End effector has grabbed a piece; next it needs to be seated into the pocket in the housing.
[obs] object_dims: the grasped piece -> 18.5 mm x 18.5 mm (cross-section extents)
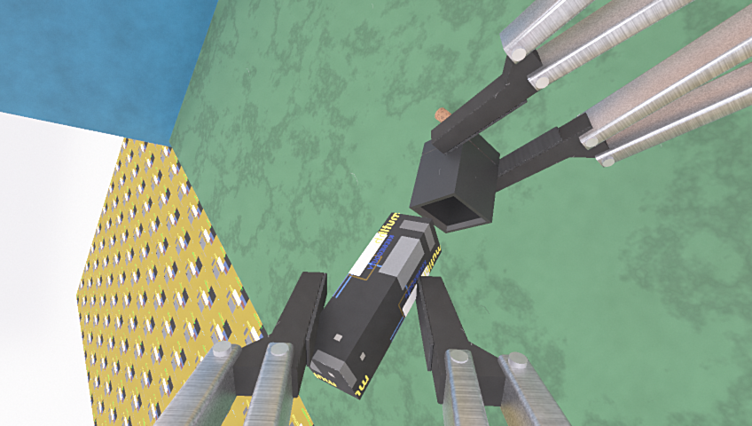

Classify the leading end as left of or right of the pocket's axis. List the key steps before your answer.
Leading end at [416, 231], pocket at [449, 215]
Gap along the axis ≈ 15.1 mm
Pushed straight in, it lands at [423, 200]
Its miss has a component of 28.3 px left
Scale that way ≈ 2.33 px/mm
Offset = 28.3 / 2.33 = 12.1 mm
=> Left

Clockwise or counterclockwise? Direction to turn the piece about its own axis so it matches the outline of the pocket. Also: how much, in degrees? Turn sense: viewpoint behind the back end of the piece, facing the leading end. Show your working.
Across its leading end, its midline runs from [397, 228] to [437, 235]
Matched to the pocket, that would run from [401, 234] to [433, 228]
So it's rolled about 24° clockwise
=> Counterclockwise, 24 degrees

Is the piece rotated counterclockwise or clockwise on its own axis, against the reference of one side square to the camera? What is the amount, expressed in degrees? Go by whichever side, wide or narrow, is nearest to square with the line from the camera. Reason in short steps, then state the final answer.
Across its leading end, its midline runs from [397, 228] to [437, 235]
Square to the camera, that would run from [397, 219] to [436, 243]
So it's rolled about 35° counterclockwise
=> Counterclockwise, 35 degrees

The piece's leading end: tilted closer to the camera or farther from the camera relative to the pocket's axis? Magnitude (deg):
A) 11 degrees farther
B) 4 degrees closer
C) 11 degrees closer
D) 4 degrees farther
A

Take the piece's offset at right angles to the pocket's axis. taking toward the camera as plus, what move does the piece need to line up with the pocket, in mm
-7.7 mm

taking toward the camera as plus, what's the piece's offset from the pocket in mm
+7.7 mm

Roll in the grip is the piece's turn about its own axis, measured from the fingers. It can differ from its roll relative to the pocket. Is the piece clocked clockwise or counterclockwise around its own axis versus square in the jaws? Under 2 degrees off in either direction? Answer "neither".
Counterclockwise

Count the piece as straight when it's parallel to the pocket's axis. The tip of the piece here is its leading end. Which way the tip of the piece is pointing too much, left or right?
It points too much to the right.

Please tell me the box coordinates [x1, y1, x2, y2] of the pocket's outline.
[419, 199, 481, 229]

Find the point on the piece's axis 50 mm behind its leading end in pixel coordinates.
[352, 333]

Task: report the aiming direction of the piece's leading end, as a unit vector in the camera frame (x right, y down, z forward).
[0.50, -0.66, 0.56]

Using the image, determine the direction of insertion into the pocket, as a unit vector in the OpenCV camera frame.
[0.25, -0.85, 0.47]

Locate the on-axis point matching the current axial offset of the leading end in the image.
[444, 245]

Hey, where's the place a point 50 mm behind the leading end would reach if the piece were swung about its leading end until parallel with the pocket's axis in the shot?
[389, 356]
